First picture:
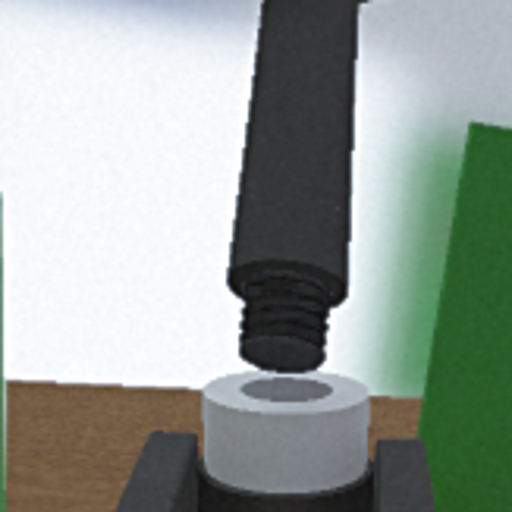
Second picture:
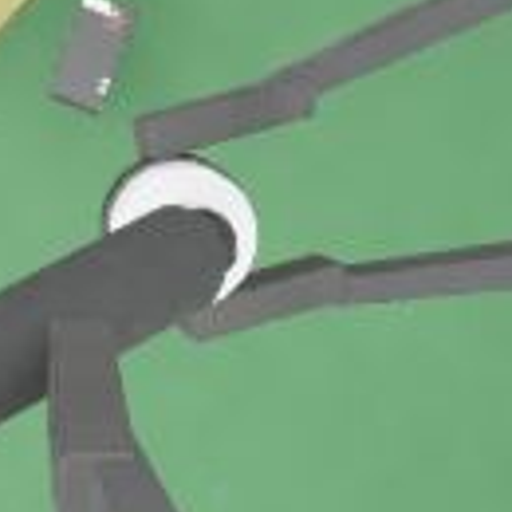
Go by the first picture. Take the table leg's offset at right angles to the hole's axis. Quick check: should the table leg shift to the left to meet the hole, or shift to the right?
It should shift to the right.
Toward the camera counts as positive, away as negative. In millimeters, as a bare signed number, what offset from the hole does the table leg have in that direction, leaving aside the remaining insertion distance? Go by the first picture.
3.0
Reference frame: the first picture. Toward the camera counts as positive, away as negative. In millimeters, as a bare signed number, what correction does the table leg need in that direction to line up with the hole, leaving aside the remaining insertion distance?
-3.0
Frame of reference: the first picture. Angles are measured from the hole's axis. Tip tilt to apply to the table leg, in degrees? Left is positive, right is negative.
-4.4°
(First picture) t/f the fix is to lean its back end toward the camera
true
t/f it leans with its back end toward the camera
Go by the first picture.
false
